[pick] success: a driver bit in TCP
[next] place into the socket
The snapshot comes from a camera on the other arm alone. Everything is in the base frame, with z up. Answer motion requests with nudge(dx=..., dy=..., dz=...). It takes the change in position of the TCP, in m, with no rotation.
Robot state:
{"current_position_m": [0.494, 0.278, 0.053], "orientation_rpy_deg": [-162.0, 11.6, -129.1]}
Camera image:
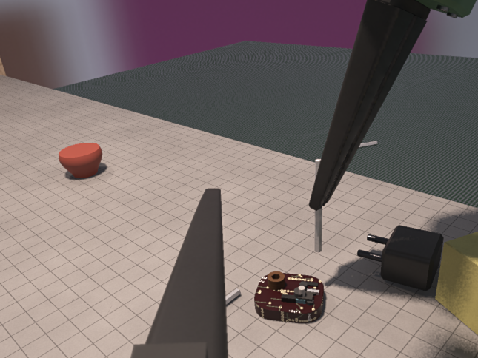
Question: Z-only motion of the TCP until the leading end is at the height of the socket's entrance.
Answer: nudge(dx=0.000, dy=0.000, dz=-0.012)
